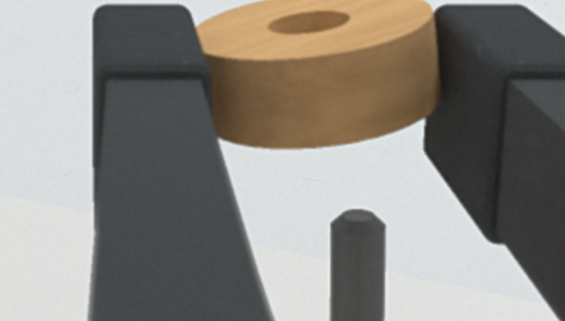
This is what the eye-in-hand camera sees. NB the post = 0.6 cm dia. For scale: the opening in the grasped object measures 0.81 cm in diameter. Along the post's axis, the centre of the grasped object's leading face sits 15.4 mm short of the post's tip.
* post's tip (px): [358, 214]
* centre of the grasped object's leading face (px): [318, 107]
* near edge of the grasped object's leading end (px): [317, 149]
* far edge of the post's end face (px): [358, 208]
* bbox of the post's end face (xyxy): [341, 208, 374, 221]
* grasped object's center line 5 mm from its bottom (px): [313, 59]
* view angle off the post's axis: 68°
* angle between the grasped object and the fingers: 90°
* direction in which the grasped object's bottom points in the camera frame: [0.16, 0.95, 0.26]
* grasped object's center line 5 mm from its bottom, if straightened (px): [318, 59]
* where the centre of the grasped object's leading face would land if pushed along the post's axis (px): [318, 251]

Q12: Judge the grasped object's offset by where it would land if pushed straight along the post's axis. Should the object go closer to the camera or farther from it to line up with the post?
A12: Farther

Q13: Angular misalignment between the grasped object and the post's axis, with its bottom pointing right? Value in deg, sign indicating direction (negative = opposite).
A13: +6

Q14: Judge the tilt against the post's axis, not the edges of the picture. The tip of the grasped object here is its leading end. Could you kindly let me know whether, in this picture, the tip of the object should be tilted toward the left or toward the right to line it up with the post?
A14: The tip should be tilted toward the left.
